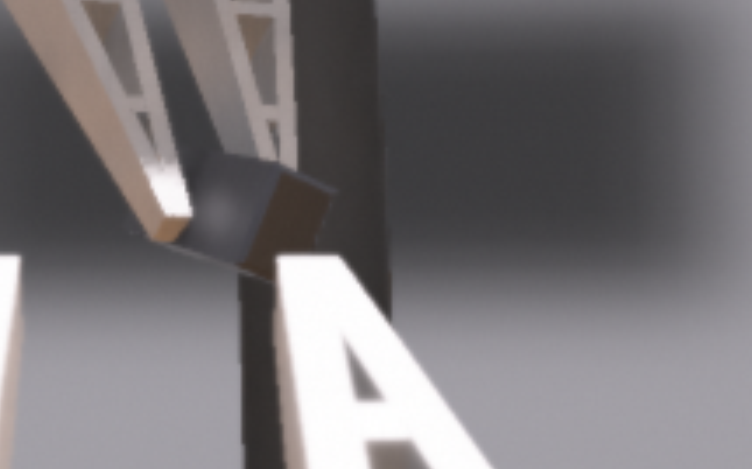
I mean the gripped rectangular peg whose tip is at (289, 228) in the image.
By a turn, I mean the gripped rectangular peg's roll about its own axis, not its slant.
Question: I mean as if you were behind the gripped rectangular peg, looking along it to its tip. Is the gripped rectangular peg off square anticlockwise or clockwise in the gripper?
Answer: anticlockwise
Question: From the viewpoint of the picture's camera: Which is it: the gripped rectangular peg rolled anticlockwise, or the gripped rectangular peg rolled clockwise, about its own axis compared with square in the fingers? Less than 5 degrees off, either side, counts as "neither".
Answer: clockwise
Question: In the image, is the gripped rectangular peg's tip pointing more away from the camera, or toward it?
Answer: toward
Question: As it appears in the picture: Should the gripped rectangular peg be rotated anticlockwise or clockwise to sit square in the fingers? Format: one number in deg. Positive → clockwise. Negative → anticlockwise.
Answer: -20
